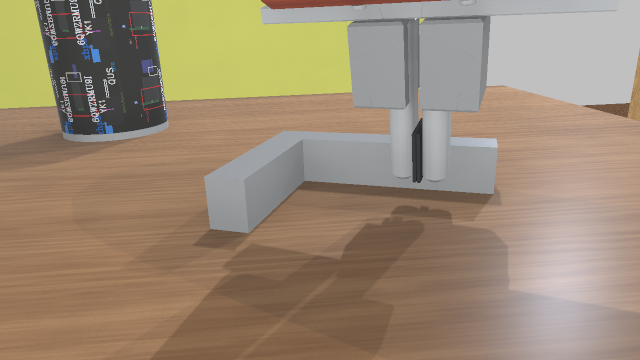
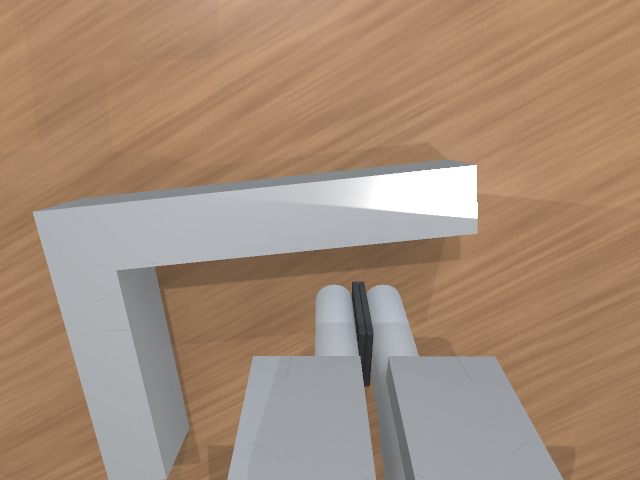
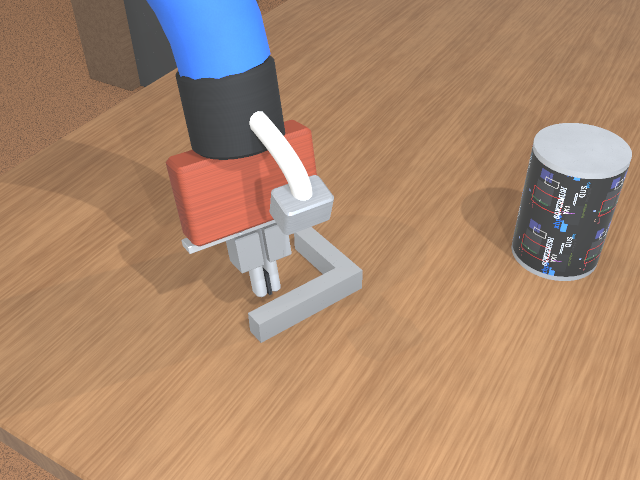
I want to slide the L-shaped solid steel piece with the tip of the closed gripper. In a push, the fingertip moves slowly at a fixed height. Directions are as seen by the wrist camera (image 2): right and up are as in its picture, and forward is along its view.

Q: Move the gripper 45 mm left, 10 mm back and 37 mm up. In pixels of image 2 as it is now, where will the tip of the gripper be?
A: (170, 158)

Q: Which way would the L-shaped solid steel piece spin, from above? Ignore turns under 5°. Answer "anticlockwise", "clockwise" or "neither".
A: anticlockwise
